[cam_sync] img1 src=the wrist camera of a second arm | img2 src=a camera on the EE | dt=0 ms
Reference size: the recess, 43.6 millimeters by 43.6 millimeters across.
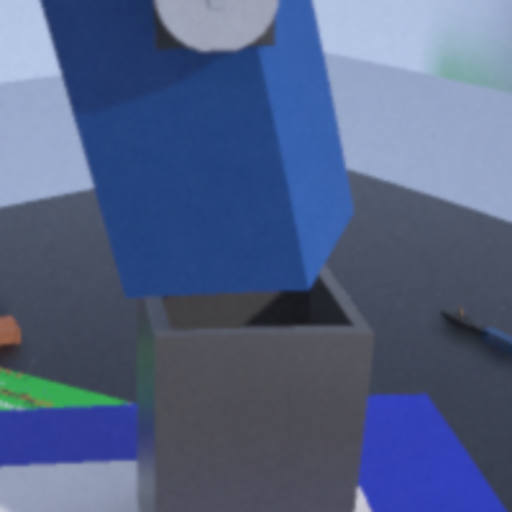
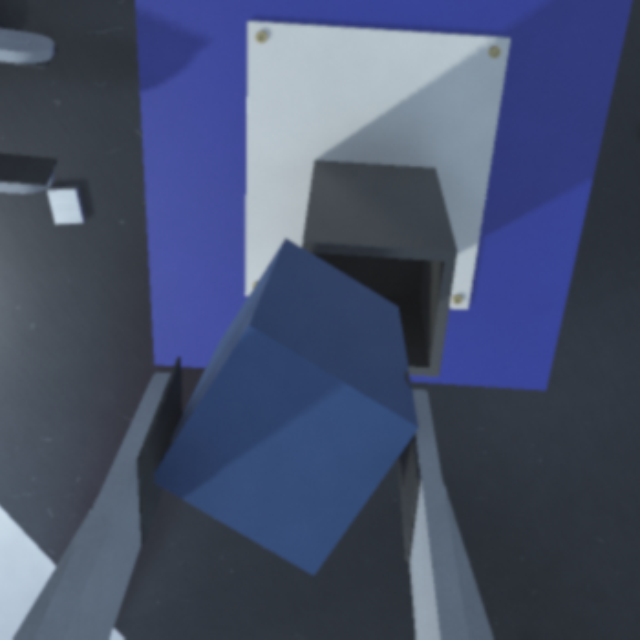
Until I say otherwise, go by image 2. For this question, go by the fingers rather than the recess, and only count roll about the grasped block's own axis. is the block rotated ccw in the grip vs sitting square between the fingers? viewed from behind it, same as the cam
no
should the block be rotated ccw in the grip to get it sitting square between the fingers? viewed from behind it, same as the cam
yes
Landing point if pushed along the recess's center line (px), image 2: (310, 294)
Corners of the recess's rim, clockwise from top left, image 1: (152, 267), (312, 264), (354, 325), (170, 330)
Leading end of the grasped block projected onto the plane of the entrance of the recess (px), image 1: (241, 328)
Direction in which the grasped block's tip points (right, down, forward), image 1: [0.25, 0.80, 0.54]
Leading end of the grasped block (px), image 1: (244, 252)
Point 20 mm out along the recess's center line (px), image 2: (375, 346)
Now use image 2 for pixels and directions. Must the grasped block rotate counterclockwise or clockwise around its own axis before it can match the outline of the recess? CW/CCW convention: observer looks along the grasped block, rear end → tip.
Counterclockwise
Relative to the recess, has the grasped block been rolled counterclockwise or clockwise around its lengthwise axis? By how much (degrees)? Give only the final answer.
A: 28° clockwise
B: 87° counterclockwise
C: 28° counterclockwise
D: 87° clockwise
A
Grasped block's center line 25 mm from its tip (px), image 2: (301, 355)
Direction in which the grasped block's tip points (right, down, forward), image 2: [0.03, -0.18, 0.98]
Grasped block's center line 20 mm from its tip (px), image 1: (225, 170)
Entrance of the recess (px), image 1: (247, 294)
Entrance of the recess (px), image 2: (373, 312)
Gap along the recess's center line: 18.6 mm
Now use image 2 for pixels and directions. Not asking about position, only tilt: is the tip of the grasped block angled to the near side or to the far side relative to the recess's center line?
Far side
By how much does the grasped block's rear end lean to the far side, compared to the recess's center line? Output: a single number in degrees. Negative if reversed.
-14
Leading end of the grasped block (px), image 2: (307, 325)
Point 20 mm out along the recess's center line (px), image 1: (250, 218)
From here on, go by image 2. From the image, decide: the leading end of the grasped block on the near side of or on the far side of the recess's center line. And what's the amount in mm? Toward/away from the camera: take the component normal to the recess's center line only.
Near side, 6.1 mm
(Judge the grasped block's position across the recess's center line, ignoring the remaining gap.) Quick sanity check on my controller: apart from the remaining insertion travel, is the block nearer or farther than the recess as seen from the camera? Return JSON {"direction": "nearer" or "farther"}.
{"direction": "nearer"}
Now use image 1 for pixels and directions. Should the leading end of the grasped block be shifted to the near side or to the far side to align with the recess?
Far side
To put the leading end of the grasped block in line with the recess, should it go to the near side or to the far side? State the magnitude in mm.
Far side, 22.7 mm
